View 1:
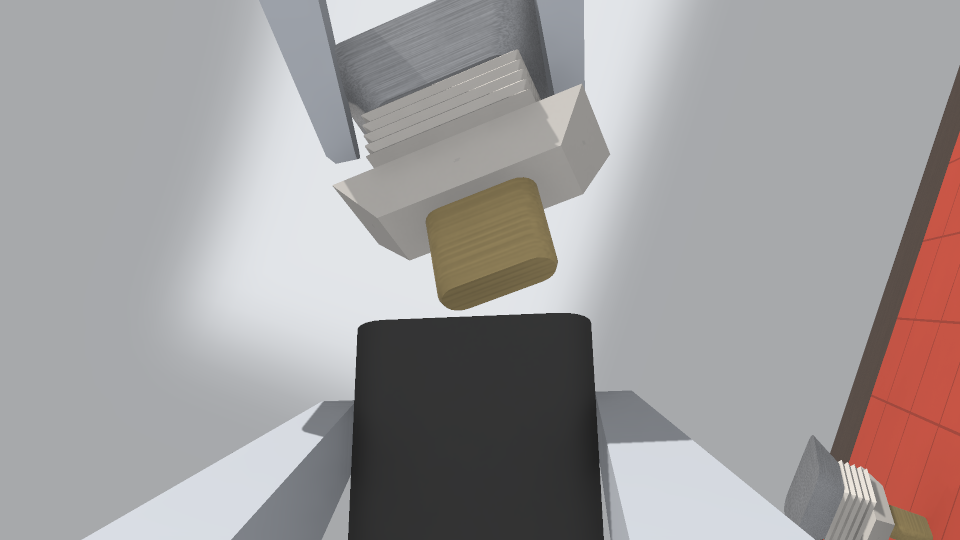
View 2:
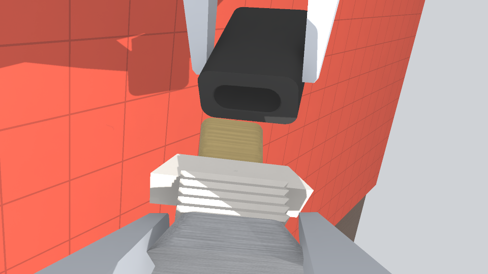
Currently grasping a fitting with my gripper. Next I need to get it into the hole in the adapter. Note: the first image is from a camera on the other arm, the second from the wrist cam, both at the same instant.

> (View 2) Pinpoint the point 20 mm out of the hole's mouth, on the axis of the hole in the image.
(233, 133)

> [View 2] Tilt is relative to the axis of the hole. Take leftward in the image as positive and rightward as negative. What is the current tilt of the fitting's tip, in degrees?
15°

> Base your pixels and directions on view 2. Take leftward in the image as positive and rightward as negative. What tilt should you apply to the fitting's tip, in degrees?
-15°

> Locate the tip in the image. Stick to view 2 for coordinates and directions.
(232, 126)

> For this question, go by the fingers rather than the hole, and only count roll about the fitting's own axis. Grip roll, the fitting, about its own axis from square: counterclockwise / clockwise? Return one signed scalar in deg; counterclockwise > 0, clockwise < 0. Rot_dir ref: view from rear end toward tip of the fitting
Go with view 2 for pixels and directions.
-14

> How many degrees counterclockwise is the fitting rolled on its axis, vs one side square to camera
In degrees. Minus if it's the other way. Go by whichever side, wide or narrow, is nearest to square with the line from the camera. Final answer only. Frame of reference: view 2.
-7

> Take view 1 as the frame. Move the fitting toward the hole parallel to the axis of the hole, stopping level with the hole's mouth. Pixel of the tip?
(499, 345)

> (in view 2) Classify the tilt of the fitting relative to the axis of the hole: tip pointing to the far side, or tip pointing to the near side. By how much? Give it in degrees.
near side, 11 degrees

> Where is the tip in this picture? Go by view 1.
(498, 284)

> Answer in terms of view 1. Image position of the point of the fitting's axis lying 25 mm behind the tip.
(475, 180)

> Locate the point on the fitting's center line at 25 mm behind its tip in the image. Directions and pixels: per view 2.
(229, 188)

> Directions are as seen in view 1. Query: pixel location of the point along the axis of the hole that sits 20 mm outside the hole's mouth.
(478, 226)

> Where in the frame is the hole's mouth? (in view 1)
(479, 338)

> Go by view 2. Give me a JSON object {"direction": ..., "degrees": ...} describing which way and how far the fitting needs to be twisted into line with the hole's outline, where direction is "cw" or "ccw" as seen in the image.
{"direction": "ccw", "degrees": 15}

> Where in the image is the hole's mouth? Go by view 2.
(246, 99)

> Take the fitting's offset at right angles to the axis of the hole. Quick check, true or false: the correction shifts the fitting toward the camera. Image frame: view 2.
True

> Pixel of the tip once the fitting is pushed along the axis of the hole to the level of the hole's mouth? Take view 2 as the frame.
(239, 108)

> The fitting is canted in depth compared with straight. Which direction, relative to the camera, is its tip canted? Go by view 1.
Toward the camera

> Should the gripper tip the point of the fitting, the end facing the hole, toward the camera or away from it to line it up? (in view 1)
Away from it
